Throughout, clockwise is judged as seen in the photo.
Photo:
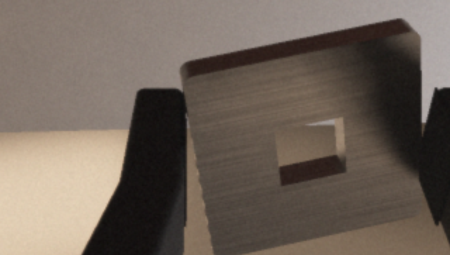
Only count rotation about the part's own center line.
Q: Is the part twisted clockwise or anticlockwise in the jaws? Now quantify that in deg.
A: 9 degrees anticlockwise
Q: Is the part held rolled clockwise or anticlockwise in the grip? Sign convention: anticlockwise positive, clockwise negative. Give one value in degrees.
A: 9
